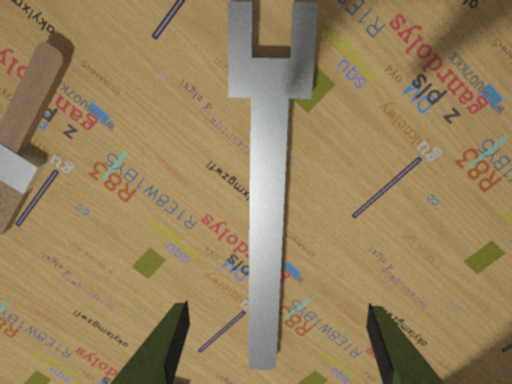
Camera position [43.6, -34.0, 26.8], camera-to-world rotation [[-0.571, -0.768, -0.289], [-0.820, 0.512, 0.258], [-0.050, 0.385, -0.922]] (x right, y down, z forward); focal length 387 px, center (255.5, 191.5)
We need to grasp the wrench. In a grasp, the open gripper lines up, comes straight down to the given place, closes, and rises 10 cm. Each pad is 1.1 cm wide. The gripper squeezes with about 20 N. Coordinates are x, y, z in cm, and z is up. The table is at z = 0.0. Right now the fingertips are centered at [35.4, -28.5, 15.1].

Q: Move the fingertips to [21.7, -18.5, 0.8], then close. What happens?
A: It swings in the fingers, since they grip too far from its center of mass.

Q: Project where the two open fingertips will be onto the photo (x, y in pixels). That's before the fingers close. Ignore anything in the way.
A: [231, 356] and [306, 357]

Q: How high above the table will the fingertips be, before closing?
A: 0.8 cm

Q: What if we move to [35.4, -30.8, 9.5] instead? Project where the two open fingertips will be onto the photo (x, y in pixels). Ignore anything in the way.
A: [248, 217] and [384, 217]

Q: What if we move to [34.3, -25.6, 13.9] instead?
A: [158, 339] and [312, 342]
